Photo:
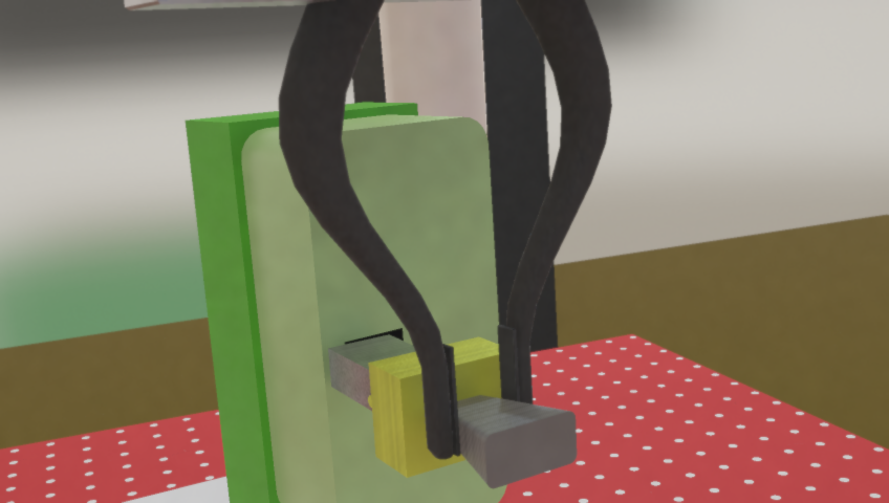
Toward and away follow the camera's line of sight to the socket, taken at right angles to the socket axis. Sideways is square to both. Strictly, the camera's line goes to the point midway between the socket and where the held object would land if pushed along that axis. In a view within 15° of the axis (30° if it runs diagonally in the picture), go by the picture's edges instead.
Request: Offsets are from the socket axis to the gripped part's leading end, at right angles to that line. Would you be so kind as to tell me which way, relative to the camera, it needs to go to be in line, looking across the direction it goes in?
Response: Away from the camera
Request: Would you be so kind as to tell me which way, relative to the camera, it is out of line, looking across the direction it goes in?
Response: Toward the camera
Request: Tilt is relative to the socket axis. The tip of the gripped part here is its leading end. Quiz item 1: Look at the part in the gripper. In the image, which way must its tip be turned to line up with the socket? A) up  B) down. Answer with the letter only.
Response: B
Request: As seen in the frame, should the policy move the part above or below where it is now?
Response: Above
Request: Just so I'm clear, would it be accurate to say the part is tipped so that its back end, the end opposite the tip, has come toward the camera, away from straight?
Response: Yes
